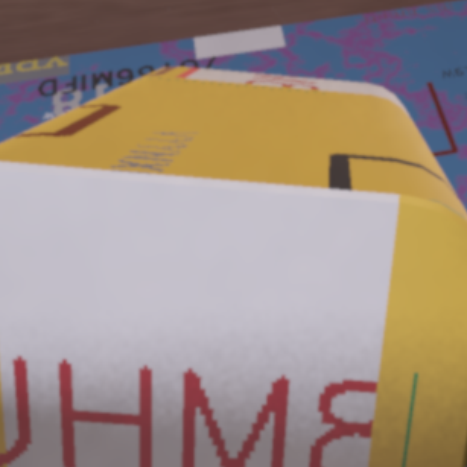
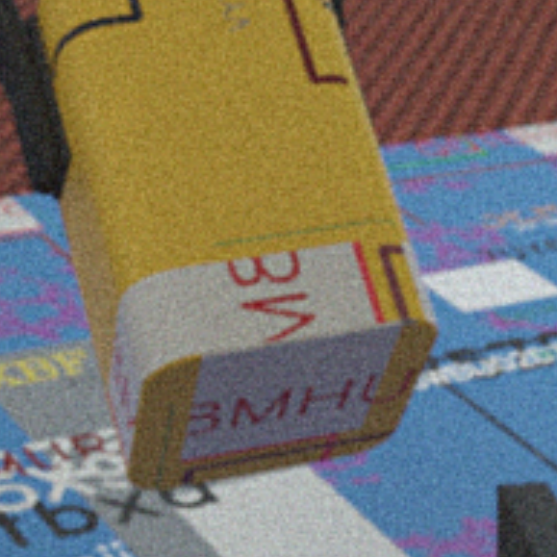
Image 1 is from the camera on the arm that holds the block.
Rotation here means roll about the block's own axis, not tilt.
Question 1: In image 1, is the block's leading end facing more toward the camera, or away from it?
away
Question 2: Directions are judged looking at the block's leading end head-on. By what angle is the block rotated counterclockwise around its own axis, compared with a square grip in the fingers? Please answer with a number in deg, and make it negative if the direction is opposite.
6
